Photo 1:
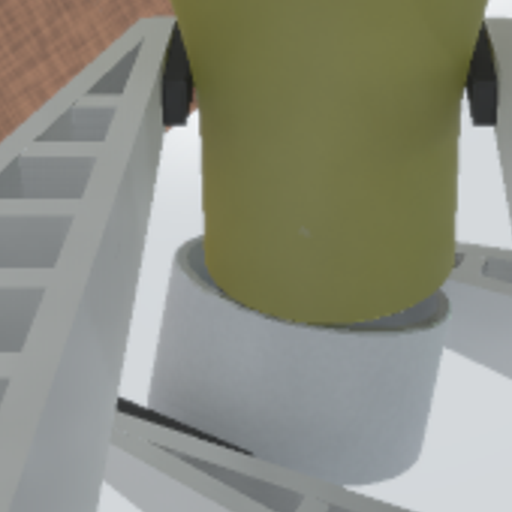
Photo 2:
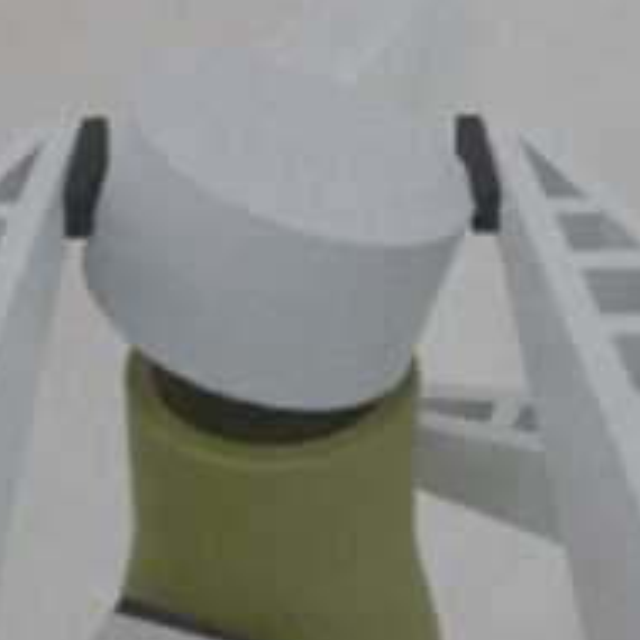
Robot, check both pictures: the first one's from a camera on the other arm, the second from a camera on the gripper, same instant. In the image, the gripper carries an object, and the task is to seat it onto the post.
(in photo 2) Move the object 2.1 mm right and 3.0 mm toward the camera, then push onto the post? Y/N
No. Tilt the object's tail end 18° left and 4° toward the camera, pivoting on its leading end. Then make that move, and slide it straight on.
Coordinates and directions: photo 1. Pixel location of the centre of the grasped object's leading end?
[313, 276]
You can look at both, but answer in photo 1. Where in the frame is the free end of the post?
[329, 253]
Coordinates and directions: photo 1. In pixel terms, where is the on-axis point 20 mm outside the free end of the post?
[329, 402]
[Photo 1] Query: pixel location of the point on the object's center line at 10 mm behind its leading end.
[296, 360]
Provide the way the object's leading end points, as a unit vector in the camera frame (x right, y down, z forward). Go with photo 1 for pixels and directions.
[0.19, -0.97, -0.14]
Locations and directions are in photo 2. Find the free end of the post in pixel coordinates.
[272, 363]
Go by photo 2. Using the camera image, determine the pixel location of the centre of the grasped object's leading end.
[248, 298]
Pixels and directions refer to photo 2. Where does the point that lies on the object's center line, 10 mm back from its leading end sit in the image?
[281, 208]
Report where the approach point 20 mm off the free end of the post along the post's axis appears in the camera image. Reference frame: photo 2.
[270, 179]
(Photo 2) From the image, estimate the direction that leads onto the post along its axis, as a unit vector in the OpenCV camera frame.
[0.00, 0.88, 0.47]
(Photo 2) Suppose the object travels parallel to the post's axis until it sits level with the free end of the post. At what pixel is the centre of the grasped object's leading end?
[249, 342]
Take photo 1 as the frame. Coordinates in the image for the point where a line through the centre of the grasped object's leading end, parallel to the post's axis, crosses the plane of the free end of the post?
[312, 238]
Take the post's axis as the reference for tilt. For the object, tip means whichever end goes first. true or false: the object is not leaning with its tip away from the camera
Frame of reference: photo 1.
false
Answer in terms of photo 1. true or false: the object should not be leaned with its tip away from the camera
true
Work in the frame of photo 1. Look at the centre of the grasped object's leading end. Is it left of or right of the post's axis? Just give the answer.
left
